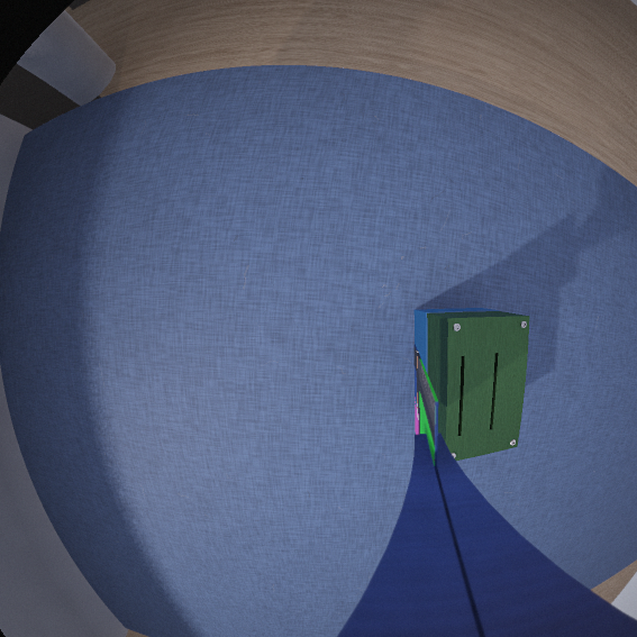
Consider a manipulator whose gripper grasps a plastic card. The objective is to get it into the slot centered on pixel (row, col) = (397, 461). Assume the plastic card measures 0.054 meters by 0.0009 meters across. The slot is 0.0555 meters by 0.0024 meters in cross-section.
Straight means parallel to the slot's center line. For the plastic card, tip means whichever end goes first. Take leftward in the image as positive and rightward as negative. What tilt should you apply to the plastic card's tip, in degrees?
12.1°
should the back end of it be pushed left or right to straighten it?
right
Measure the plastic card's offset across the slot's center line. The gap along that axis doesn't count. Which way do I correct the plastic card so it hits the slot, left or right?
right
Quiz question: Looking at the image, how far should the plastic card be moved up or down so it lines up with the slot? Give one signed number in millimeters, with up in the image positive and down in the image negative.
-10.2 mm
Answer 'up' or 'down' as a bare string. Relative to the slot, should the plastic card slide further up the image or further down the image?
down
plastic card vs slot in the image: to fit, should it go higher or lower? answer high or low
low
